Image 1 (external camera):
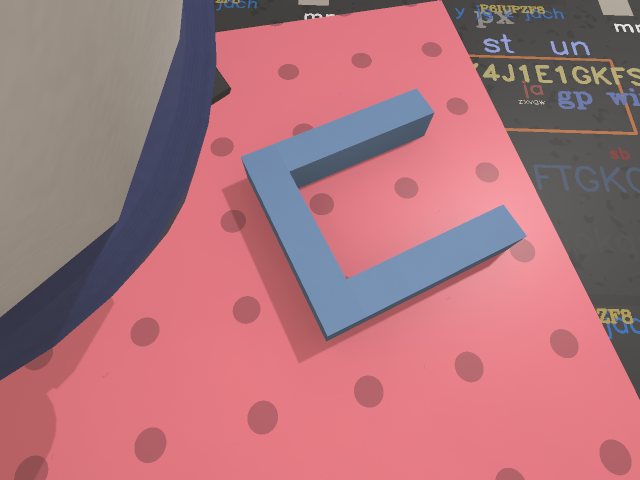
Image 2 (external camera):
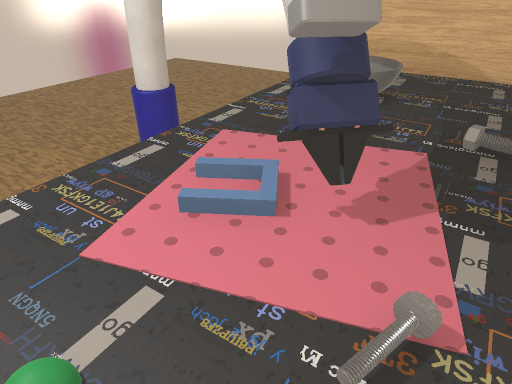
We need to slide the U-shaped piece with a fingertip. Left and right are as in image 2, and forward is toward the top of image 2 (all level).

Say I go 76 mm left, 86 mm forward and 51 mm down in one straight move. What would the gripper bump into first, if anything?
The U-shaped piece
